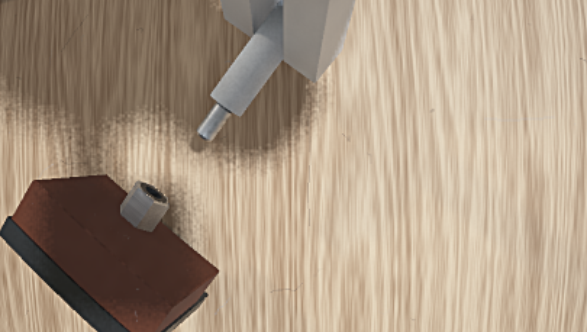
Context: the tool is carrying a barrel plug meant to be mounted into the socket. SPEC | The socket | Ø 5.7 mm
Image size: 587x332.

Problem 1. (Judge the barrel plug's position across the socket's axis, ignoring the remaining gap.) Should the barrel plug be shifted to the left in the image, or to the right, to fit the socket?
It should be shifted to the left.
